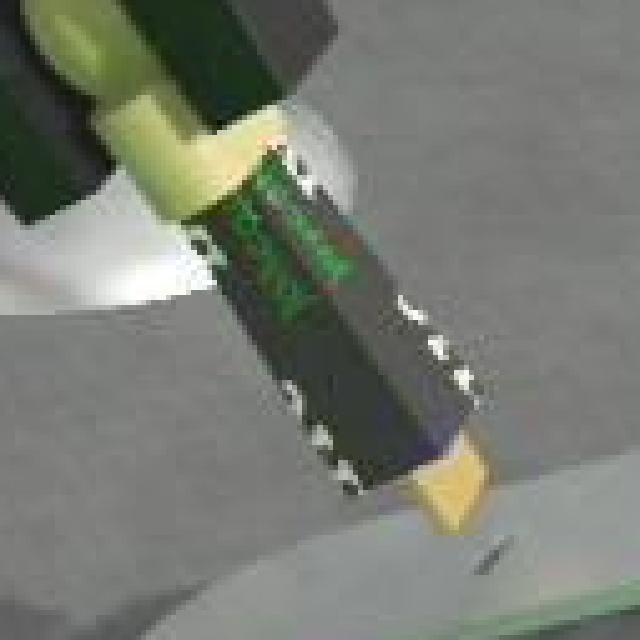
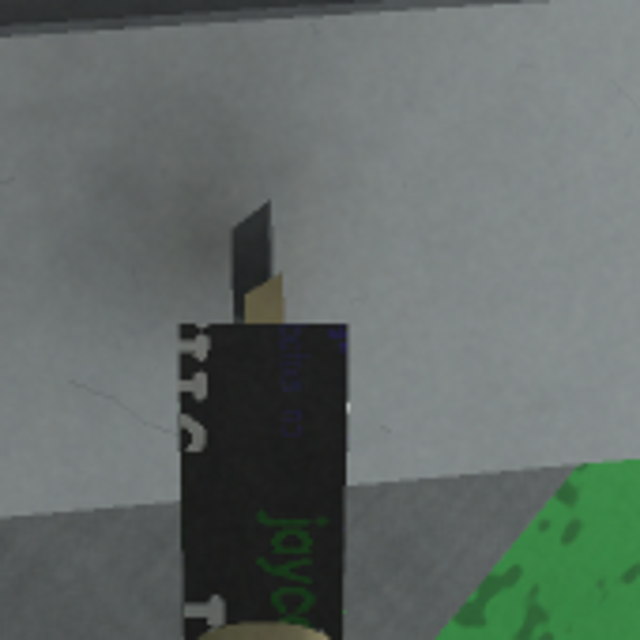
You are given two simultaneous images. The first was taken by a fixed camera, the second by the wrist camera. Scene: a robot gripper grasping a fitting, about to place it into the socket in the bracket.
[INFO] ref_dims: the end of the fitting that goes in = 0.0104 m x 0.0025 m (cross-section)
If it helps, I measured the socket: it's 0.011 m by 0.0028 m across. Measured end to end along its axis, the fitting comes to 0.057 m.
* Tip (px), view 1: [460, 507]
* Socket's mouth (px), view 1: [492, 553]
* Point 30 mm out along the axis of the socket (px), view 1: [352, 246]
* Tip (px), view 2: [263, 338]
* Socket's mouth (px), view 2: [252, 276]
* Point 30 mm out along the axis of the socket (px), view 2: [324, 526]
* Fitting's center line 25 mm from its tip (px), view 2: [263, 607]
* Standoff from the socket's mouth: 5.5 mm
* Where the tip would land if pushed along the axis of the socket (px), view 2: [252, 299]
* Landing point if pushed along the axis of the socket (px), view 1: [485, 561]

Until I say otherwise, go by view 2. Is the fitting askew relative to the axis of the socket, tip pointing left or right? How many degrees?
Right, 9 deg

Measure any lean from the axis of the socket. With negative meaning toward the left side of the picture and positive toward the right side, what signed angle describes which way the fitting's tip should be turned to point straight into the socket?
-9°

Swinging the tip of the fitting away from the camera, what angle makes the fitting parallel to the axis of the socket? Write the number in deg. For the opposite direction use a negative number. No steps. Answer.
5

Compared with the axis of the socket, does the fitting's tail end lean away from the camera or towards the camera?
Away

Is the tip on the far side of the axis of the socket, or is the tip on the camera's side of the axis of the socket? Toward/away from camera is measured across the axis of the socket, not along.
Far side

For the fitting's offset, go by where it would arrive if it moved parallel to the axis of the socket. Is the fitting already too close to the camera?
No
